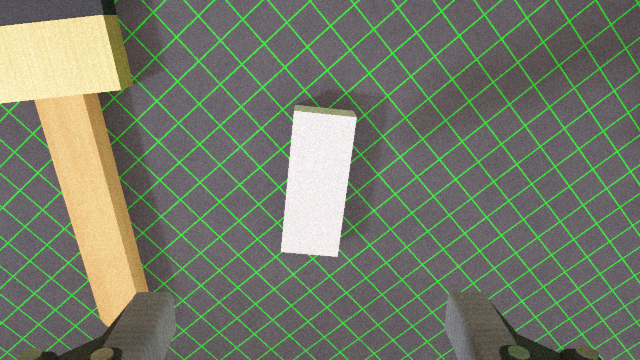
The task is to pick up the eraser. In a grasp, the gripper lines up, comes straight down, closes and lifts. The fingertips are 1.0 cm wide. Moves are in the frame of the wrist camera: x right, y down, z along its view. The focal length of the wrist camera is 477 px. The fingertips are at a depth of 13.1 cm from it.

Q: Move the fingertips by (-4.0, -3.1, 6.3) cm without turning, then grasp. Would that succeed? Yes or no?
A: No

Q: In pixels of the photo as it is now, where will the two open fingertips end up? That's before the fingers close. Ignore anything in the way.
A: (124, 190) and (307, 191)

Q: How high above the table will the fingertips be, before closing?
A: 0.7 cm

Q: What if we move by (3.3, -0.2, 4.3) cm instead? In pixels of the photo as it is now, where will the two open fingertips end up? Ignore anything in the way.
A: (301, 272) and (504, 272)

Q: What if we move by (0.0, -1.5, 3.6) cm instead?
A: (206, 239) and (418, 239)

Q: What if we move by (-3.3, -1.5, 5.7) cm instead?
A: (134, 233) and (323, 233)

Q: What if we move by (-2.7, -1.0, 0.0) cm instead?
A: (76, 275) and (348, 275)
